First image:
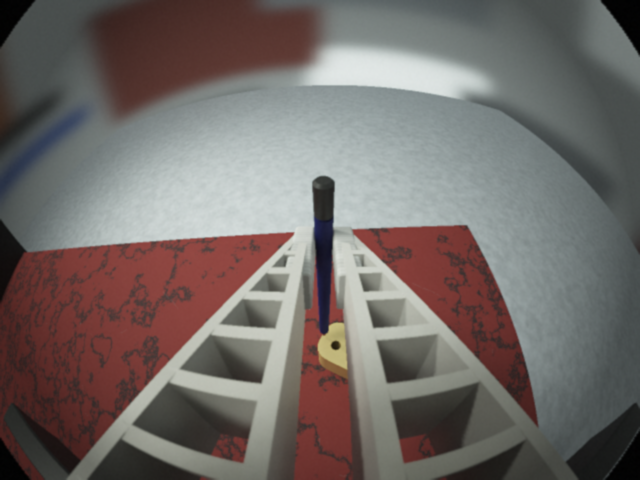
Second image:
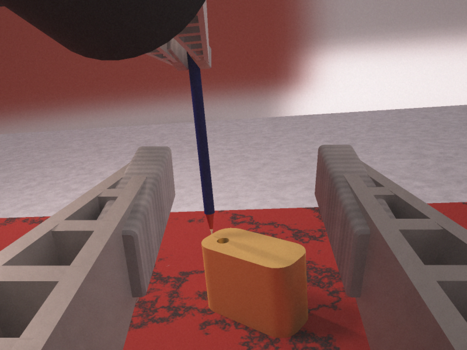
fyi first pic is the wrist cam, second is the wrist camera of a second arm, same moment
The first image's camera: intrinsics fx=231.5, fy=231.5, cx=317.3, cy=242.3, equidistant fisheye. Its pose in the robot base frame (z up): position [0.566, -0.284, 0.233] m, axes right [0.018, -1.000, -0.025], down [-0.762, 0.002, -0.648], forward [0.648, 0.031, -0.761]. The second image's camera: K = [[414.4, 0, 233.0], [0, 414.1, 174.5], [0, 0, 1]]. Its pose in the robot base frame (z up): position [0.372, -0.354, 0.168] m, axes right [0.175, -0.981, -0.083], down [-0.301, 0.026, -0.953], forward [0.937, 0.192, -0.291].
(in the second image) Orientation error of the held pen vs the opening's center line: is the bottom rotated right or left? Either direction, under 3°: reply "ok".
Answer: ok

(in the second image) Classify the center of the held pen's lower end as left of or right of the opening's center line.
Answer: Left

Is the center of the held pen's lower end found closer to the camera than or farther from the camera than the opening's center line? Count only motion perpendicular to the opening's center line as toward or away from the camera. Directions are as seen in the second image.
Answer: Farther

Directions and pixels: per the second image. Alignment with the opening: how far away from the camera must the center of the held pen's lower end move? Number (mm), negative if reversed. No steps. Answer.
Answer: -10
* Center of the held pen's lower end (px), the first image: [324, 336]
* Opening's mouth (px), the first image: [335, 345]
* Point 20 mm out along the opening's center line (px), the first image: [337, 338]
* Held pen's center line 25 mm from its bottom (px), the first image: [324, 325]
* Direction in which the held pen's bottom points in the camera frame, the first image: [0.02, 0.65, 0.76]
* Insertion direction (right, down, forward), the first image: [0.02, 0.65, 0.76]
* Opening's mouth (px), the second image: [223, 240]
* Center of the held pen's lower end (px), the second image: [211, 234]
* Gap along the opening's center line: 1 mm
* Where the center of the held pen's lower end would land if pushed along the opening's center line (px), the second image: [212, 235]
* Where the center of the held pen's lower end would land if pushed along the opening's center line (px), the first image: [324, 336]

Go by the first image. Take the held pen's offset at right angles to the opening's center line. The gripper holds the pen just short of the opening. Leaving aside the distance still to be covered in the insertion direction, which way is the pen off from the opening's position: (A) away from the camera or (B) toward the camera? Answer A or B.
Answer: A

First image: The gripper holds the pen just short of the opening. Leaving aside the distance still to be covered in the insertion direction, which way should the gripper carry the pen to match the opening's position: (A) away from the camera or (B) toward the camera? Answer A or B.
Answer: B
